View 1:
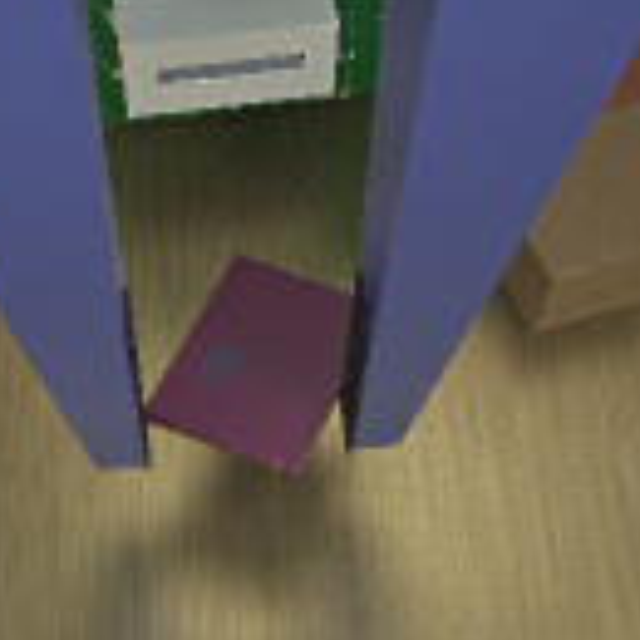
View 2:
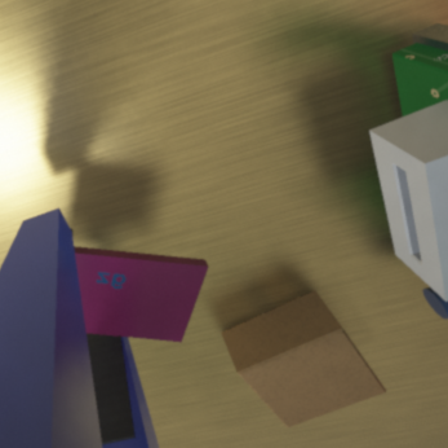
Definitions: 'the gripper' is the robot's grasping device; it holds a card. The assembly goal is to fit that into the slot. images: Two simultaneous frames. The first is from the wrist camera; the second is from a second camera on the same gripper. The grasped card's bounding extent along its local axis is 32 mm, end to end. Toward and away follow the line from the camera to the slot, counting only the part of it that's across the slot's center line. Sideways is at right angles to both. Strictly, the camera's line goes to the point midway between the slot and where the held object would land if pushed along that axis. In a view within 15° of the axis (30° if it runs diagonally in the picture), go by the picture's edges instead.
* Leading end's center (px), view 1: [308, 282]
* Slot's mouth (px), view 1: [231, 70]
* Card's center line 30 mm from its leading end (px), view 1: [224, 435]
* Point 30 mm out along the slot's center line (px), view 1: [261, 206]
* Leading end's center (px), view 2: [193, 302]
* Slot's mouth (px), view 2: [407, 216]
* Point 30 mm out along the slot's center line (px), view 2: [256, 267]
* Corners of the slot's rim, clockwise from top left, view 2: [393, 165], [404, 172], [420, 263], [411, 254]
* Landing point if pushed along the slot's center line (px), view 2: [409, 231]
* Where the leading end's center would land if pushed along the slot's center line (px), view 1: [259, 70]
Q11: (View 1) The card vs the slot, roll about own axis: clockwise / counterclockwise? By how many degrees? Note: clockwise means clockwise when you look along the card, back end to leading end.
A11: 0°
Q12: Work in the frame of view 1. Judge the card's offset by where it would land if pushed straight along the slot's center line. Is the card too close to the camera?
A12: No.
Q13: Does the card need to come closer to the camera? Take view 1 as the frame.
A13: Yes.
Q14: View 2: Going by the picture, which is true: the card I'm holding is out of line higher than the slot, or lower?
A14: lower
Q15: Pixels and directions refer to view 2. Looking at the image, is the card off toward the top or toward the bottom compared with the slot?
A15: It's off toward the bottom of the image.
